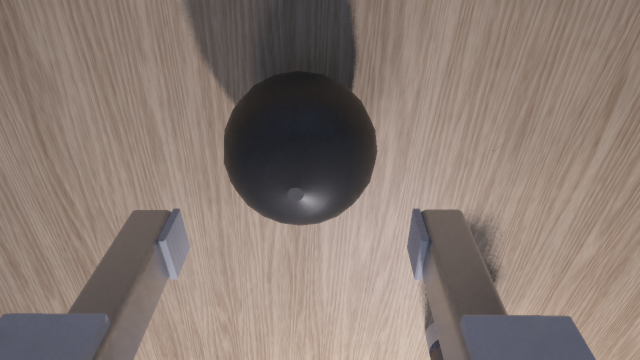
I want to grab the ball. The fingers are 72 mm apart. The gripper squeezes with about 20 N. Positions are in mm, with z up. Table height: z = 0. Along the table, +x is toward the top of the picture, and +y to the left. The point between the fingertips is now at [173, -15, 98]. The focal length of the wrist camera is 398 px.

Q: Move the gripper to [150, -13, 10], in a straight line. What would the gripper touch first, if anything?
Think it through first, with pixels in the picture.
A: Path of the gripper's tip: [297, 227] to [304, 150]
Height above the table: 98 mm to 10 mm
After 64 mm, a finger hits the ball at [224, 152].
Answer: The ball

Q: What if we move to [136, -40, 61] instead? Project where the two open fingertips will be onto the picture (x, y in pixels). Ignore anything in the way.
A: [281, 237] and [441, 237]

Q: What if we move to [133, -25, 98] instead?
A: [230, 307] and [421, 308]
